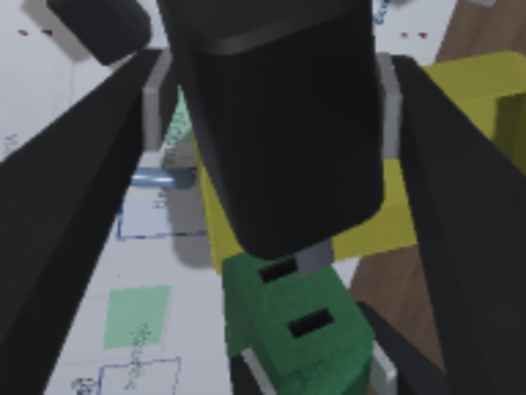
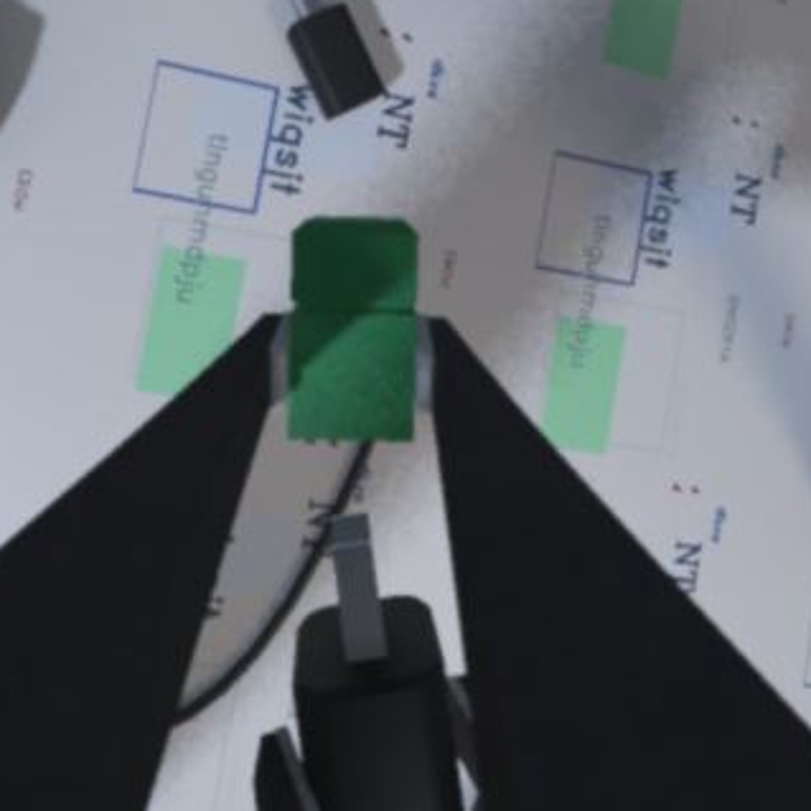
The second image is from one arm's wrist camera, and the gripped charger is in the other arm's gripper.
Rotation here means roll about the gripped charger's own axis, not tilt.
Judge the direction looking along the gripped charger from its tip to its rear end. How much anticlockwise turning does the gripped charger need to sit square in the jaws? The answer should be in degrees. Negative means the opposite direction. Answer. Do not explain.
24.5
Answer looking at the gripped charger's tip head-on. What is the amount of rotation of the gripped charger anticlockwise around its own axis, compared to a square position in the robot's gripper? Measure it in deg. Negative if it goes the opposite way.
-24.5
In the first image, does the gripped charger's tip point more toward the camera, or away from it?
away
